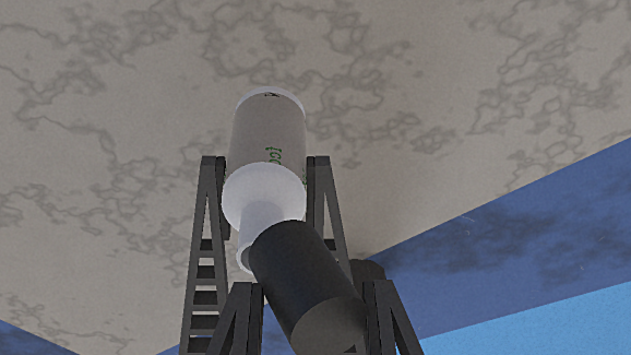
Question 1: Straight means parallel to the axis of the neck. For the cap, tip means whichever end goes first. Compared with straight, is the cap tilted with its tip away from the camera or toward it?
It's tilted with its tip away from the camera.
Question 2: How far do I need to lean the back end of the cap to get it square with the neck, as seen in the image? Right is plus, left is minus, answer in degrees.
-21.8°
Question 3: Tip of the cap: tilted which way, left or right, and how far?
21.8° to the left
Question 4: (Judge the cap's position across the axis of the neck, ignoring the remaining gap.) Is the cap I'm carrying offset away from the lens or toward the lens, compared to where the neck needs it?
It's offset toward the lens.
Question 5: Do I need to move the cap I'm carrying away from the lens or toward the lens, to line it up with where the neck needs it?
I need to move it away from the lens.
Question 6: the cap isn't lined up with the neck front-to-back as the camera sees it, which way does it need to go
back, away from the camera
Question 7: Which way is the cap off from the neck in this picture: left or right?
right
